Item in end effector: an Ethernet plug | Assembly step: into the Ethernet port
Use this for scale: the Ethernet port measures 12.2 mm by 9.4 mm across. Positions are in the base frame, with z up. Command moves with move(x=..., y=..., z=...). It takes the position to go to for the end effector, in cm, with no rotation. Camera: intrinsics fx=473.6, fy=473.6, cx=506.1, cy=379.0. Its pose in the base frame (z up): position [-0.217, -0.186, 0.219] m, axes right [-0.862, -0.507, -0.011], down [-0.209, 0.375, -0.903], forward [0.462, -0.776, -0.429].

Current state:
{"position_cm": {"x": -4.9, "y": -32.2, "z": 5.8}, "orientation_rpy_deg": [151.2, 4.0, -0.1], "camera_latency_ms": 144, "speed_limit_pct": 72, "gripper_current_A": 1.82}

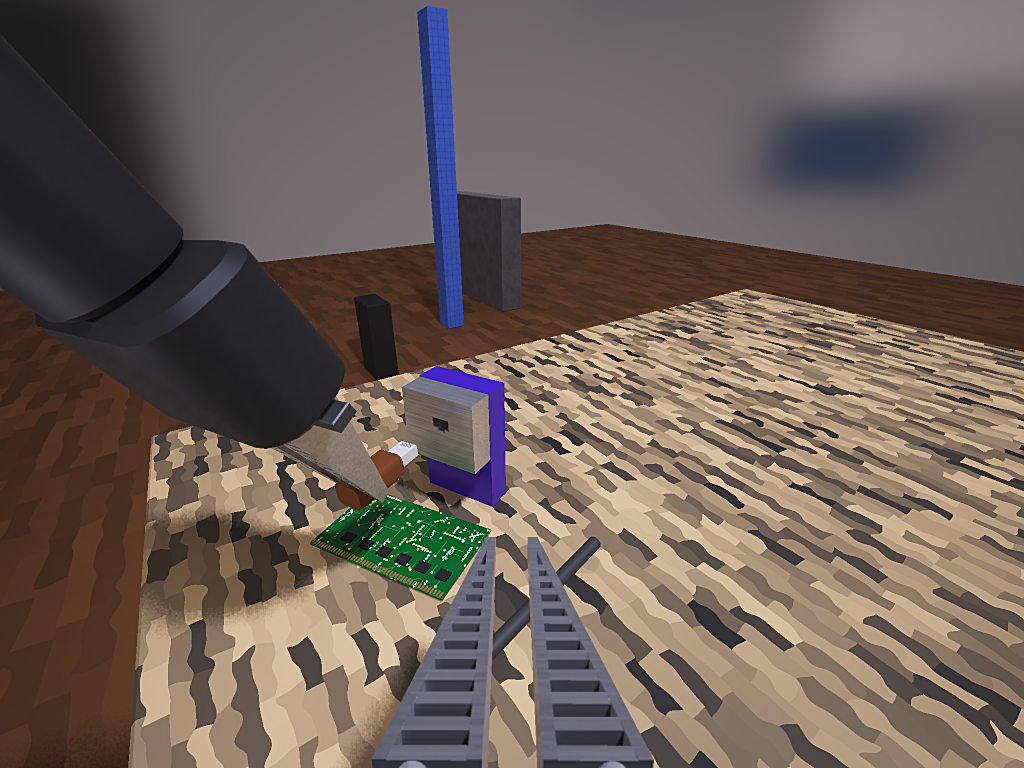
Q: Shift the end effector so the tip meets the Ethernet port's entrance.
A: move(x=-5.1, y=-34.8, z=6.1)
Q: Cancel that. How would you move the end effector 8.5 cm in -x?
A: move(x=-13.4, y=-32.2, z=5.8)
